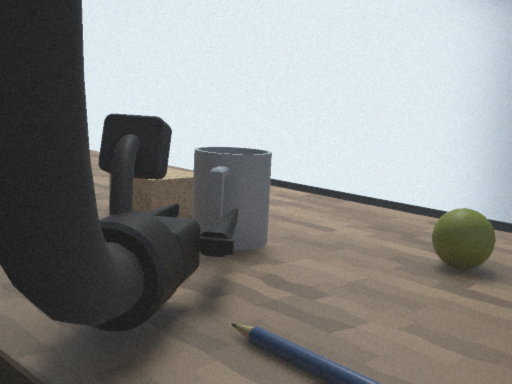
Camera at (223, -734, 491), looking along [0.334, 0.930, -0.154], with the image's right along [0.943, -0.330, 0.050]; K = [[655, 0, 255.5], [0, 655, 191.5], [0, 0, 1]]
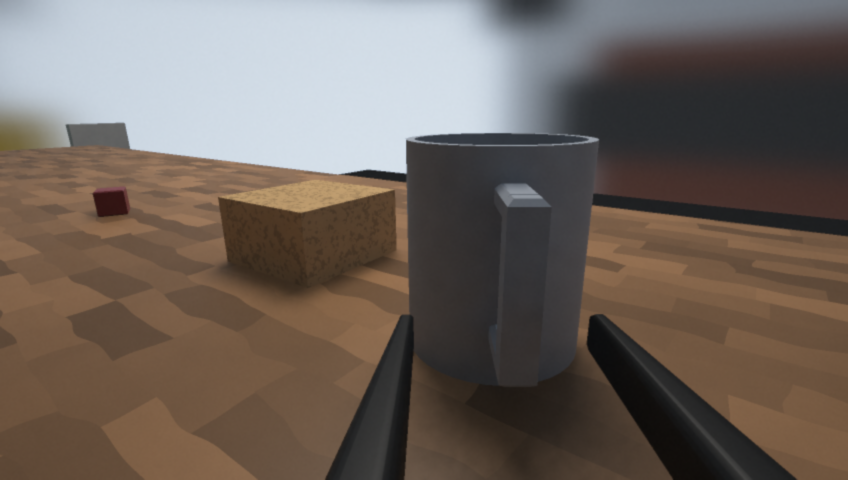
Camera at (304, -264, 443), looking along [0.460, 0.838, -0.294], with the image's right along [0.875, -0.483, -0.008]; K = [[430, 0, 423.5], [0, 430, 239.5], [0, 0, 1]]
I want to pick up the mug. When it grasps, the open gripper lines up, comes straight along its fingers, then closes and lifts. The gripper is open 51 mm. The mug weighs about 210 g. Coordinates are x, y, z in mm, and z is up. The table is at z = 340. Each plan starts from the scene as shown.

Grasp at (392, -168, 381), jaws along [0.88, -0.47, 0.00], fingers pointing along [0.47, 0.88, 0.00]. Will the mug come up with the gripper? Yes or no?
Yes

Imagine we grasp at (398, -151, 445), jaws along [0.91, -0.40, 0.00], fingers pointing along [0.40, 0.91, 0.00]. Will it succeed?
No.

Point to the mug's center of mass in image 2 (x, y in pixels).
(495, 262)
